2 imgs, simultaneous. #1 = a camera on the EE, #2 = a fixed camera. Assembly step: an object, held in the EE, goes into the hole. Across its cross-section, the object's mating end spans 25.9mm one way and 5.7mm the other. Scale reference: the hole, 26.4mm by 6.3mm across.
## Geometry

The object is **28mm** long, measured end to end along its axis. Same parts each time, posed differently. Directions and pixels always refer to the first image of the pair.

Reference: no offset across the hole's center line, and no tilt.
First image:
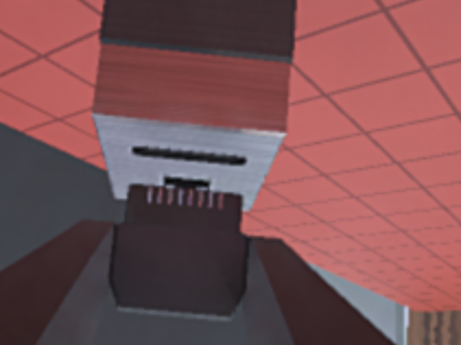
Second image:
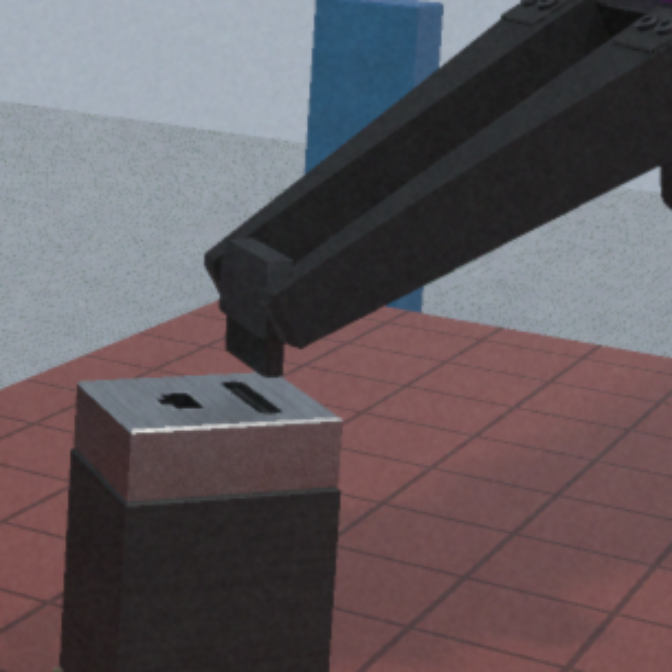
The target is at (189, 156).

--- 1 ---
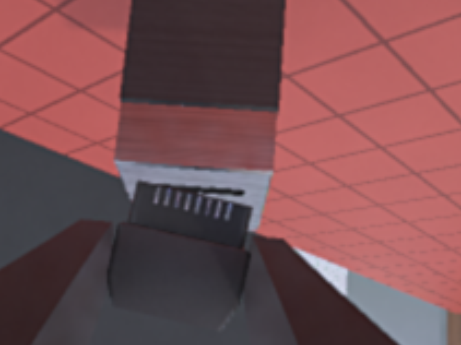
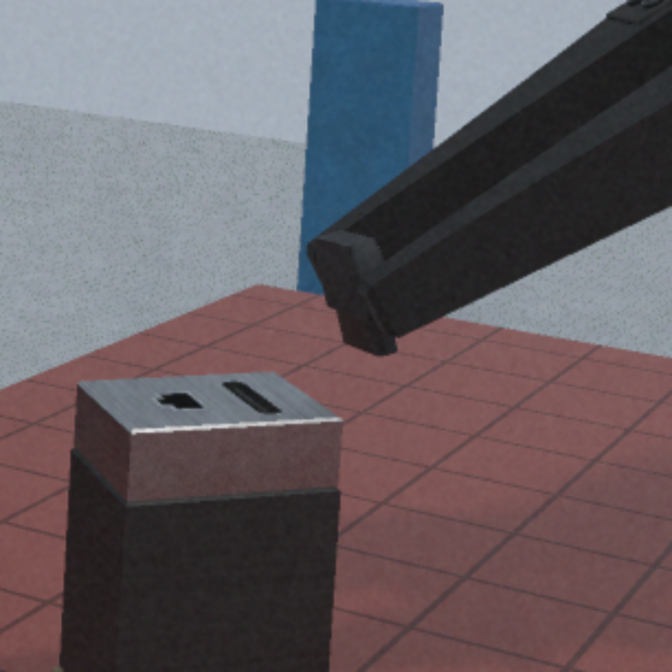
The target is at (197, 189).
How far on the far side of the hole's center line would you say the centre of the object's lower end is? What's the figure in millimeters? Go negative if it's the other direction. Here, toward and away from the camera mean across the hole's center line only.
-30

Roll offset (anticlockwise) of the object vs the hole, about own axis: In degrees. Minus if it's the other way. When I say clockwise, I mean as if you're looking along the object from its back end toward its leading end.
-4
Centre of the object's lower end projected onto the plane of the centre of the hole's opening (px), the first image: (199, 144)
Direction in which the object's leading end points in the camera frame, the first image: [0.22, -0.97, -0.04]
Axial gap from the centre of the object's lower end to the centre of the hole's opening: 12 mm

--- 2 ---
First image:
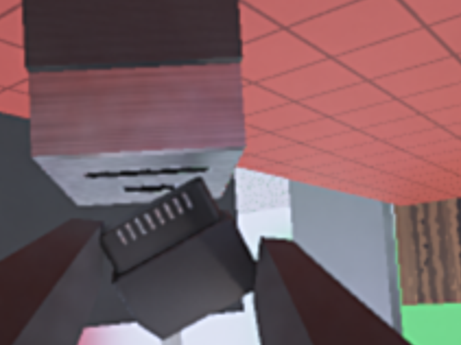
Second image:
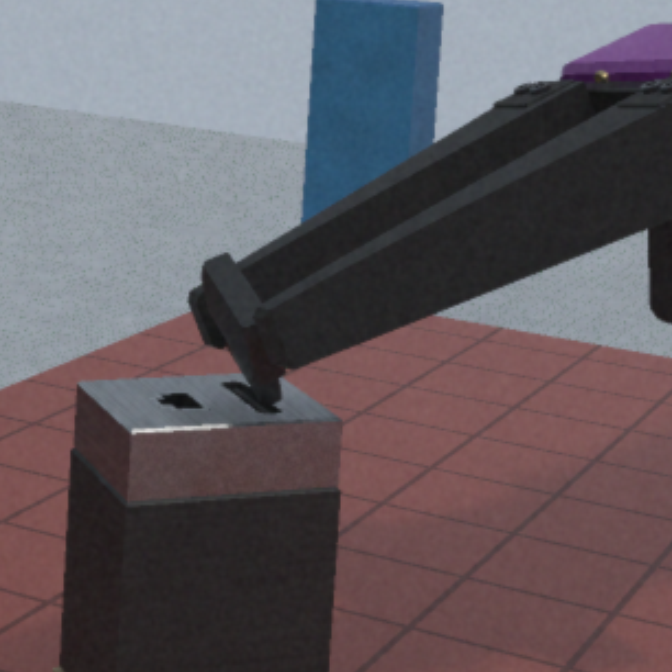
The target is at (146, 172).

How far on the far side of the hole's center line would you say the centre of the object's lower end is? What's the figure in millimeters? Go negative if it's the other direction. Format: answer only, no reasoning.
0

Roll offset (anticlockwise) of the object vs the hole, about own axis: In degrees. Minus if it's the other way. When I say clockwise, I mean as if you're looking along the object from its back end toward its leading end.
0
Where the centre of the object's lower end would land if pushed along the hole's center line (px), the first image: (146, 172)
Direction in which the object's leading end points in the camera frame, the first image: [-0.46, -0.82, -0.35]
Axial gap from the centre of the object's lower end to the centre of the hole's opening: 7 mm
